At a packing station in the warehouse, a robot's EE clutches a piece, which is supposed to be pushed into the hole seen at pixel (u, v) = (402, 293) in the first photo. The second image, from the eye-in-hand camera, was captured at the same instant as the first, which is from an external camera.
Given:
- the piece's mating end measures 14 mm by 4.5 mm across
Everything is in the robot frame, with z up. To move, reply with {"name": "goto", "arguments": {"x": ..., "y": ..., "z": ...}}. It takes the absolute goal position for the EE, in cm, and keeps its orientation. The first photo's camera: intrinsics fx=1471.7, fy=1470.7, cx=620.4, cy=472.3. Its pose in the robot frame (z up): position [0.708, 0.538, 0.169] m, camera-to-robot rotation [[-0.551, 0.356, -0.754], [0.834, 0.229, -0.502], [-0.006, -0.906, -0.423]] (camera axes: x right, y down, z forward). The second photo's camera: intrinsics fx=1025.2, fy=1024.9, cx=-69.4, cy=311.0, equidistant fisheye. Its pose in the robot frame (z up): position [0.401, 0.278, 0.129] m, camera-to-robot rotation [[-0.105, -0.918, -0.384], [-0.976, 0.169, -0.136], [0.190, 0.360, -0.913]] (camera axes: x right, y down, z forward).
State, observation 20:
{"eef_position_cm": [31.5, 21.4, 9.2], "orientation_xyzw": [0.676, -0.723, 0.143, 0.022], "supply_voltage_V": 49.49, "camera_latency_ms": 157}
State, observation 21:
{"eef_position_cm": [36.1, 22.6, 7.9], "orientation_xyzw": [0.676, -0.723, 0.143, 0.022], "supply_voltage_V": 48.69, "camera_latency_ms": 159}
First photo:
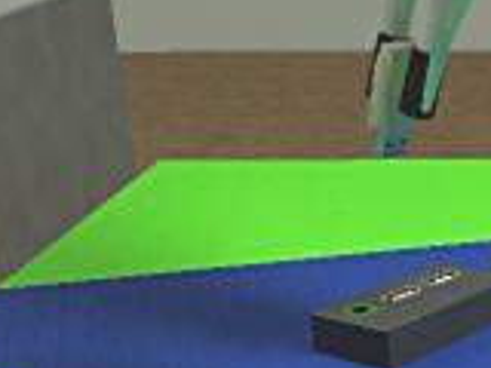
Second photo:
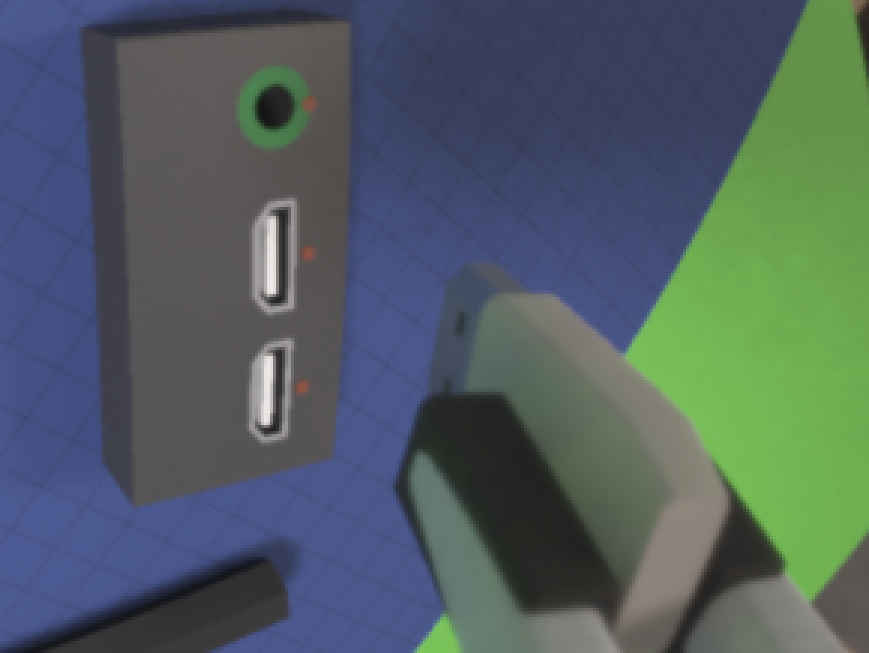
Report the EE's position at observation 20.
[31.5, 21.4, 9.2]

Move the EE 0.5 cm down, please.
{"name": "goto", "arguments": {"x": 36.1, "y": 22.6, "z": 7.4}}
